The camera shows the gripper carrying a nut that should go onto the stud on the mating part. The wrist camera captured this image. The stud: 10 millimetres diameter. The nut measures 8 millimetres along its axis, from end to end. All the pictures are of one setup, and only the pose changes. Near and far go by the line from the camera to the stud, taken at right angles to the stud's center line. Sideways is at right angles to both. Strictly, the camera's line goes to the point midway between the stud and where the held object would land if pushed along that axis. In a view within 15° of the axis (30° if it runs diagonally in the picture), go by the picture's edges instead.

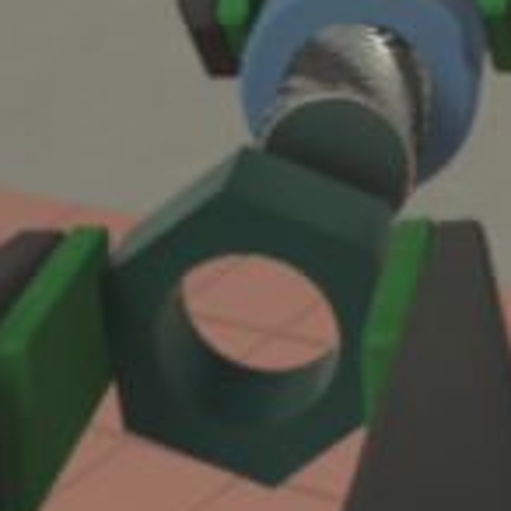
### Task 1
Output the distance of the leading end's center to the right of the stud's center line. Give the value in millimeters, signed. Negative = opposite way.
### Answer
-1.5

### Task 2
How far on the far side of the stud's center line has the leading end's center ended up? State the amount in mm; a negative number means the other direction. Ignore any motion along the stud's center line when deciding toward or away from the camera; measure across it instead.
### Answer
+7.7

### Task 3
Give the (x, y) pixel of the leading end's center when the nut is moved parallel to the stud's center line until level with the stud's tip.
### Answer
[274, 276]

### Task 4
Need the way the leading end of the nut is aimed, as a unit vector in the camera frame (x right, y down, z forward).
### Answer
[0.02, -0.25, 0.97]

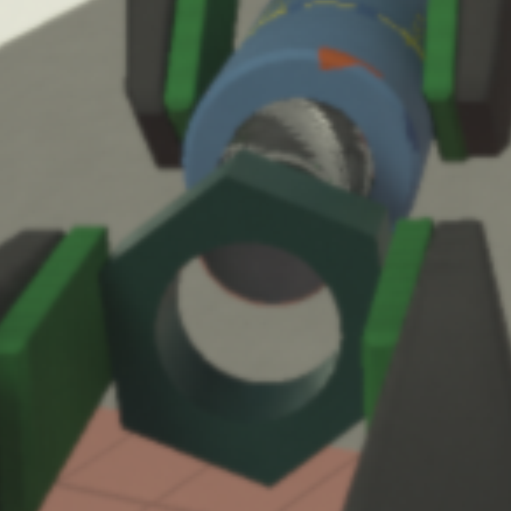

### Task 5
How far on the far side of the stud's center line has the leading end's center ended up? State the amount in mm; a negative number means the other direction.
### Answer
+3.4

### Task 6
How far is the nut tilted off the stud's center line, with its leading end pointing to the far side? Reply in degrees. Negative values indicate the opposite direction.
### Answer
+2.4

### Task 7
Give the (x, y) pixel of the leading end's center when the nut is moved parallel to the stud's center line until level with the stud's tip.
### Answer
[269, 289]

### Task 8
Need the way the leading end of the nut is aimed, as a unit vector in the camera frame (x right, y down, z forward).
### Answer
[-0.01, -0.12, 0.99]

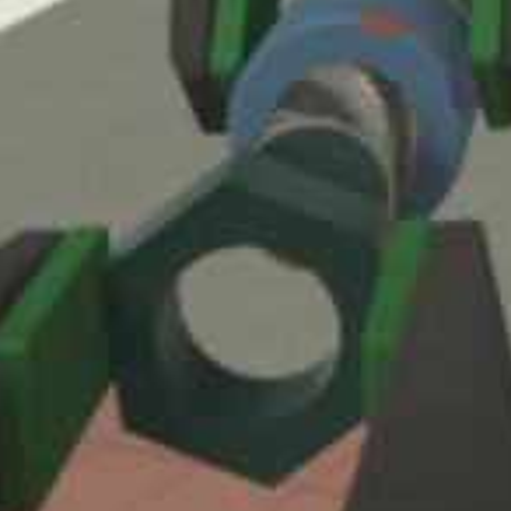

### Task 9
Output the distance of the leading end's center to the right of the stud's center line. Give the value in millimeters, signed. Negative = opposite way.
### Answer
-0.2

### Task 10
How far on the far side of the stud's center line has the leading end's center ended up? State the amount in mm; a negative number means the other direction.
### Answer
+6.4

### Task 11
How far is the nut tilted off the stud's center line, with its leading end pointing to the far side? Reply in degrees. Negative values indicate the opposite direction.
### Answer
+1.2

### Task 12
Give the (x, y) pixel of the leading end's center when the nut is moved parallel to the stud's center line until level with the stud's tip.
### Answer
[268, 289]

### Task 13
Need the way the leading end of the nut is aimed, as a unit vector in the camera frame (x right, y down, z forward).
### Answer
[-0.01, -0.17, 0.99]

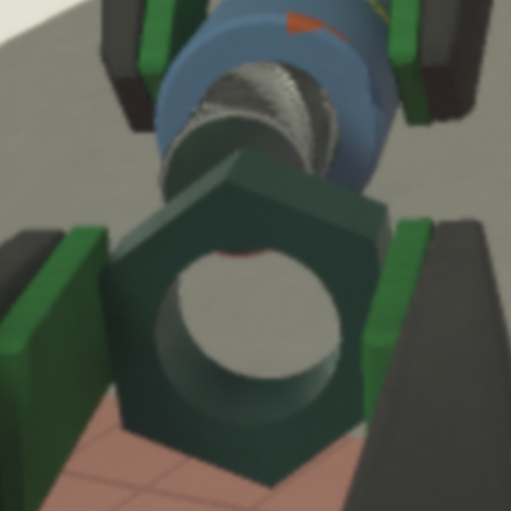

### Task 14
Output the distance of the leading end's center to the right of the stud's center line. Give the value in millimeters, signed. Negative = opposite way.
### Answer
+4.6

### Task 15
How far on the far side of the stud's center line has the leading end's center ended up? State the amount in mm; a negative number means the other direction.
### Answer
+2.8

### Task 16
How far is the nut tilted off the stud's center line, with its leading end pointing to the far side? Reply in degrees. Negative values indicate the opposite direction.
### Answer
0.0

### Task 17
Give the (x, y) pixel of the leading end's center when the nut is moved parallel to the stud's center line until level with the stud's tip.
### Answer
[283, 255]

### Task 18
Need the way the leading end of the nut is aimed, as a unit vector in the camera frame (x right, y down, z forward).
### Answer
[-0.01, -0.17, 0.99]

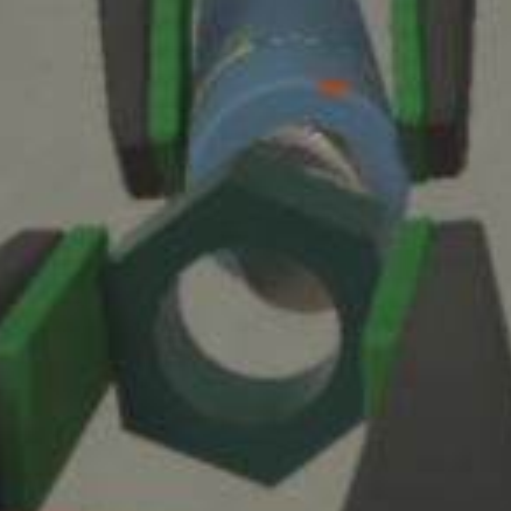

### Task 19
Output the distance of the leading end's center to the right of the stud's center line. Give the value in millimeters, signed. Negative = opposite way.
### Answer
-2.6

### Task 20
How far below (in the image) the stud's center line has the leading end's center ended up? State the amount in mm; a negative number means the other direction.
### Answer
-0.3

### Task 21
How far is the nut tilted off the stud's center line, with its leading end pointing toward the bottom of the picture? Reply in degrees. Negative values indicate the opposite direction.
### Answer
-1.4

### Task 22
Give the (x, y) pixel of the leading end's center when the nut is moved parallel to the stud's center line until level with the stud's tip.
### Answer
[263, 240]

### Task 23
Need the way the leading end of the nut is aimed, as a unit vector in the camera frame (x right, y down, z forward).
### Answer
[-0.01, -0.17, 0.99]

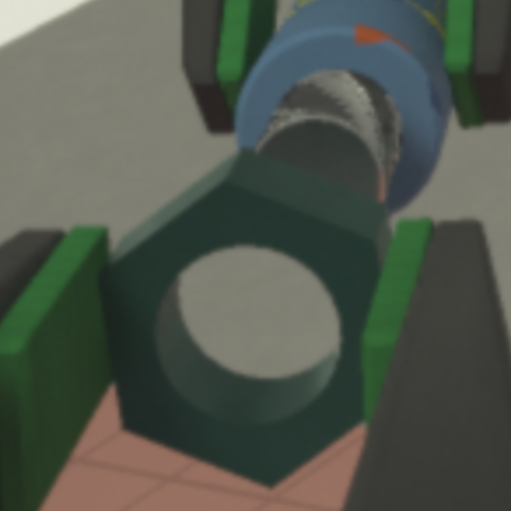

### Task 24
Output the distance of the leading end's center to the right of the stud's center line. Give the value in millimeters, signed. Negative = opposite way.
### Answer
0.0

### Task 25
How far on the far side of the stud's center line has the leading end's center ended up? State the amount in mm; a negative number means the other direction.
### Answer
0.0

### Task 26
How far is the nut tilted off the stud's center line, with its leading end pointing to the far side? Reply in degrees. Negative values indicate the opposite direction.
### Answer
0.0

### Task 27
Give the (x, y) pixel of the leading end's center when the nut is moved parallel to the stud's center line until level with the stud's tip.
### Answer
[315, 182]

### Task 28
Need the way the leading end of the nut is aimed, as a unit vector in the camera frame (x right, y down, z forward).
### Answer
[-0.01, -0.17, 0.99]

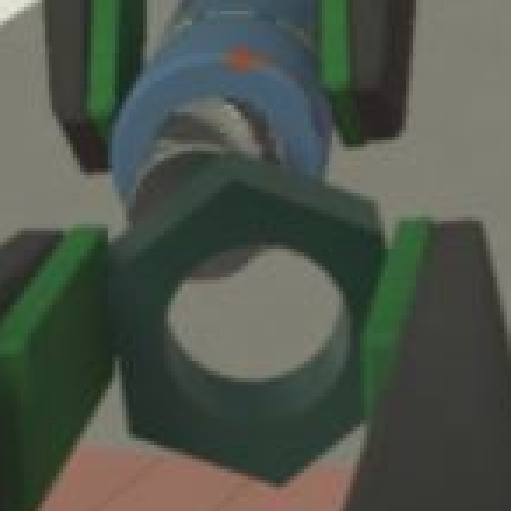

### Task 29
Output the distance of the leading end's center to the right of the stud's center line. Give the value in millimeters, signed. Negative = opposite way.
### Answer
+5.1

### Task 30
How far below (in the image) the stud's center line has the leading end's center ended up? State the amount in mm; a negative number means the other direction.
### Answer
-0.4

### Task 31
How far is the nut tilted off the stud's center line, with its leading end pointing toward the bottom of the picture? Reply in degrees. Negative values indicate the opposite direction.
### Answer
+0.5

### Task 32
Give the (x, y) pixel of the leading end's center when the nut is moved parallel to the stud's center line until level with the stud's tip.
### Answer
[275, 208]

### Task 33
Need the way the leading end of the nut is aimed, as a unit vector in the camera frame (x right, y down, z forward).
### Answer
[-0.16, -0.15, 0.98]
